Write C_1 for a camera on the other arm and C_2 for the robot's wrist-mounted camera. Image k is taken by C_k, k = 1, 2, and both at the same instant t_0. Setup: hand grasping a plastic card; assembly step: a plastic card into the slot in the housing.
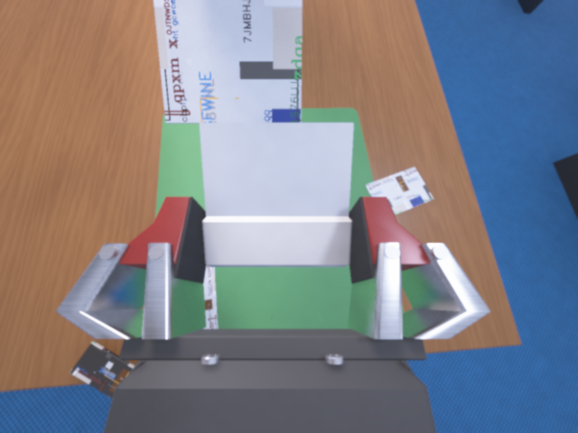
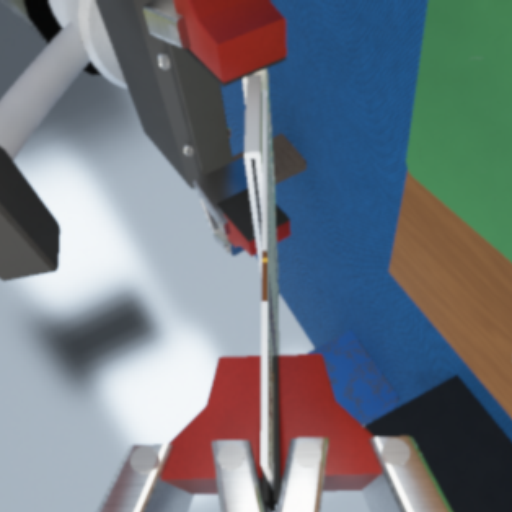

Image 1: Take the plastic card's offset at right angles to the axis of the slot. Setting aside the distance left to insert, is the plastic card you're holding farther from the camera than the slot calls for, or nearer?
Farther

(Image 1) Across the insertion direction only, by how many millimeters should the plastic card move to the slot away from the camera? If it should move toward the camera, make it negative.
-7 mm

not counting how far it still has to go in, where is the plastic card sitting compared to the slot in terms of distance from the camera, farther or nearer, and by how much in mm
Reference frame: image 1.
farther, 7 mm

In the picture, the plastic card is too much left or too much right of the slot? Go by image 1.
Too much left

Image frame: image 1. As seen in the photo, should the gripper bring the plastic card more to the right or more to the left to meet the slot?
It should bring it more to the right.

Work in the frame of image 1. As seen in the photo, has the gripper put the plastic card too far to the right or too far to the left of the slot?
It has put it too far to the left.
